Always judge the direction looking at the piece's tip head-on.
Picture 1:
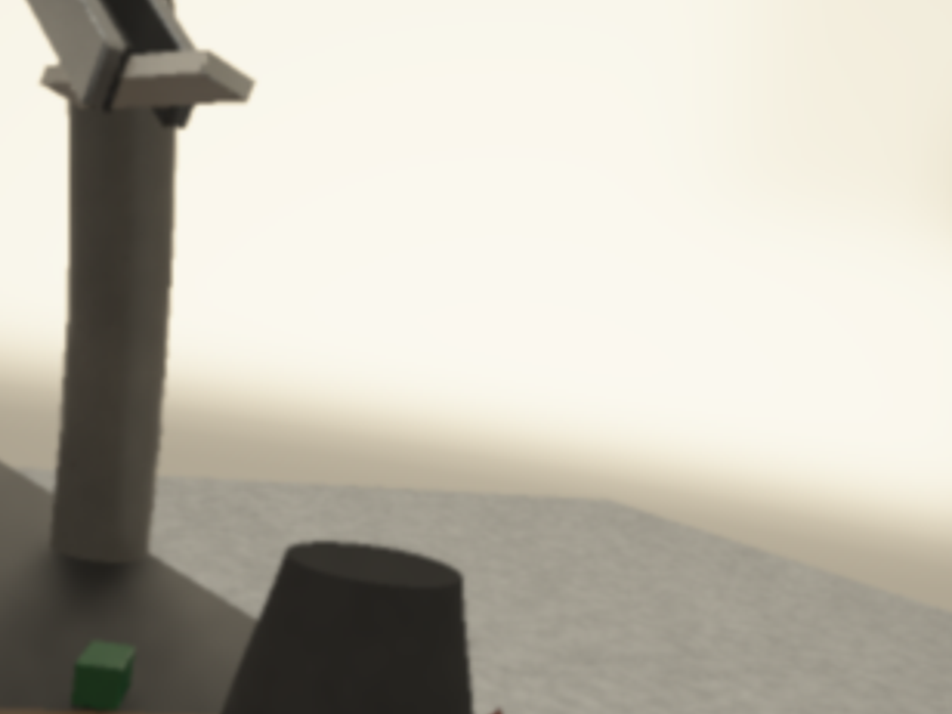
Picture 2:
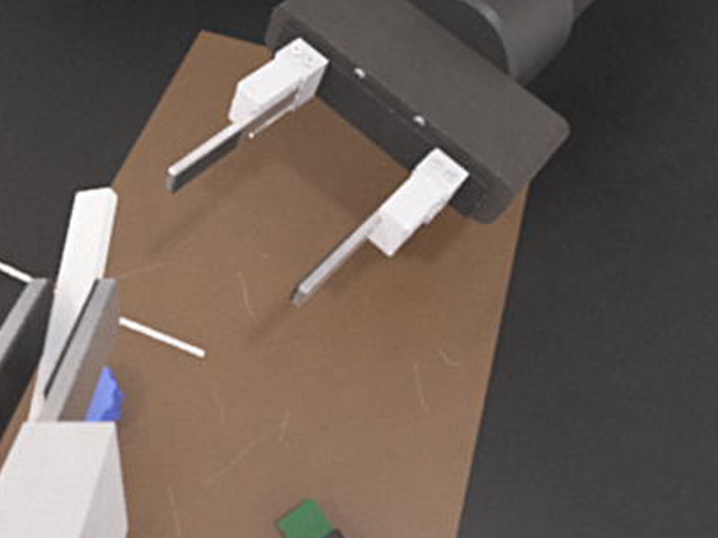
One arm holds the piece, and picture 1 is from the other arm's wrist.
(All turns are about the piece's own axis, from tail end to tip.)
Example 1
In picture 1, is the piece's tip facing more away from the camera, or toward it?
Toward
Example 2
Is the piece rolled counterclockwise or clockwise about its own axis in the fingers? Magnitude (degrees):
Clockwise, 17 deg
